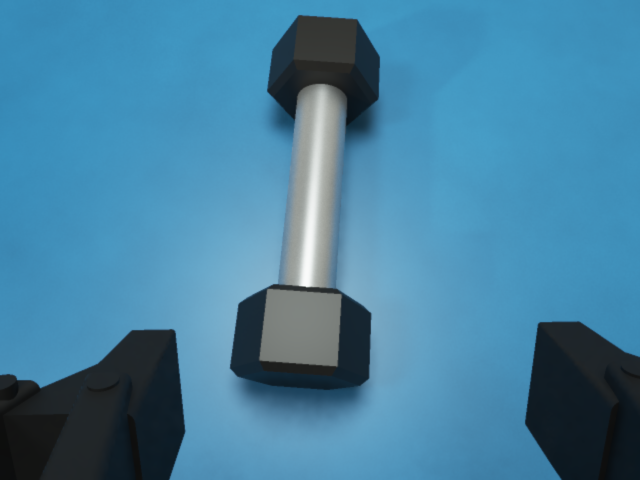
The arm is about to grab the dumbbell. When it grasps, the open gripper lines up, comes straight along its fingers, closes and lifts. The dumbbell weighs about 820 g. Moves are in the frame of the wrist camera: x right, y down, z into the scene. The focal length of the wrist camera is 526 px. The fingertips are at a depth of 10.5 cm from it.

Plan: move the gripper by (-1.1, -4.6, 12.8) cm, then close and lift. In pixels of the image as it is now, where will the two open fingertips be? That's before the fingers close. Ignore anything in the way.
(233, 200) and (391, 198)

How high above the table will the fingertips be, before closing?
2.3 cm

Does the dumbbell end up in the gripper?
Yes
